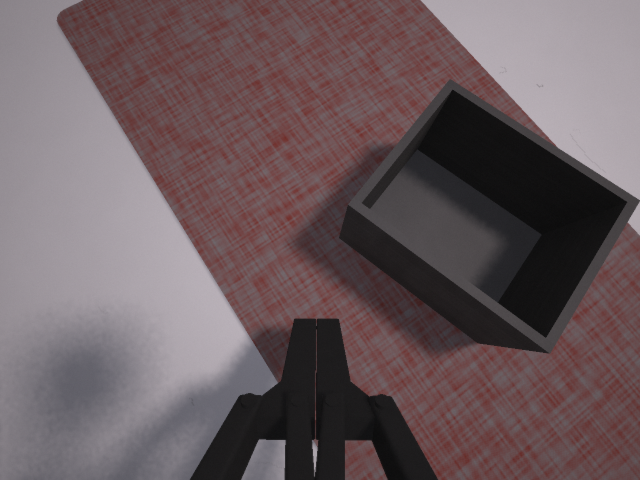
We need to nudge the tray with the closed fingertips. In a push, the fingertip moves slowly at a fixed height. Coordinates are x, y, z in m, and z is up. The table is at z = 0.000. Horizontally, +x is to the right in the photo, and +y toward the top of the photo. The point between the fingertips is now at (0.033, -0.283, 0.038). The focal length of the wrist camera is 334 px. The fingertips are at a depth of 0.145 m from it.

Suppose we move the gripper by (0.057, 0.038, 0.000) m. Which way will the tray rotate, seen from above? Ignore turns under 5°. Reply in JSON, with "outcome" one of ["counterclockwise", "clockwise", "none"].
{"outcome": "none"}

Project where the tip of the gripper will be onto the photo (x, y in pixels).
(439, 242)

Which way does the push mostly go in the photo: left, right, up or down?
right

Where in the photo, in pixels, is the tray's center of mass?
(460, 225)

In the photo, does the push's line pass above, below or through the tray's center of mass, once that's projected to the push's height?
Through it
